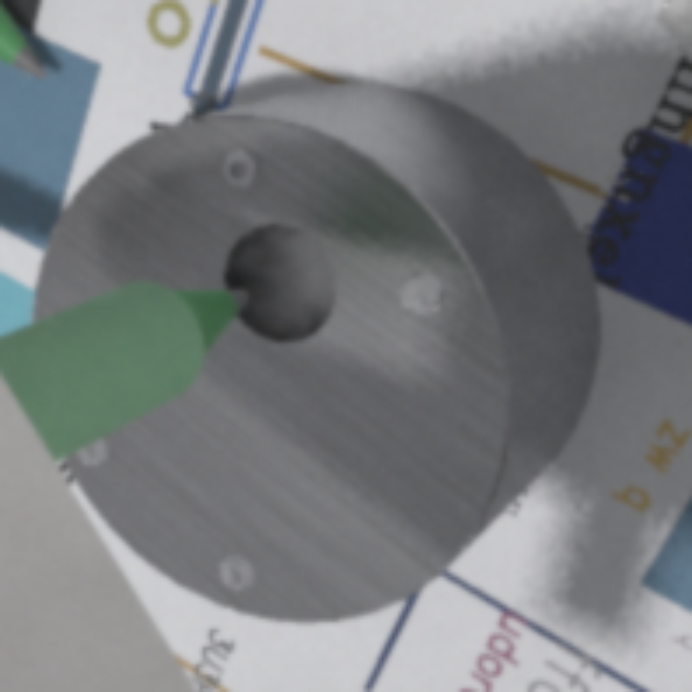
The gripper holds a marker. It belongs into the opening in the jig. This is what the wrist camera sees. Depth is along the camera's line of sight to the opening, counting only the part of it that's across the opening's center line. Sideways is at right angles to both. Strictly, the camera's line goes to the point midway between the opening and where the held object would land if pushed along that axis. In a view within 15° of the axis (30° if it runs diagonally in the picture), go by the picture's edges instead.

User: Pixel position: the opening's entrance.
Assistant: (278, 284)

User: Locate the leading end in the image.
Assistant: (243, 296)

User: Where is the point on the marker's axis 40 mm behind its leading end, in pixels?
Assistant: (78, 374)

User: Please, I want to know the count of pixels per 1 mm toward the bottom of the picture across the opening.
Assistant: 6.9

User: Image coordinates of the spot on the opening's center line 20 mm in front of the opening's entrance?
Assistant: (208, 317)

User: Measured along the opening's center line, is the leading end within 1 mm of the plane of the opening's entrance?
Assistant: no

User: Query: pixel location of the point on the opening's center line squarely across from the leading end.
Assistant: (246, 299)

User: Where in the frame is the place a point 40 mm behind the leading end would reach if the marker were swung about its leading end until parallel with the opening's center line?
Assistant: (78, 374)

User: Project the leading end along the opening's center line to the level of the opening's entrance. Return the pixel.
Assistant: (275, 281)
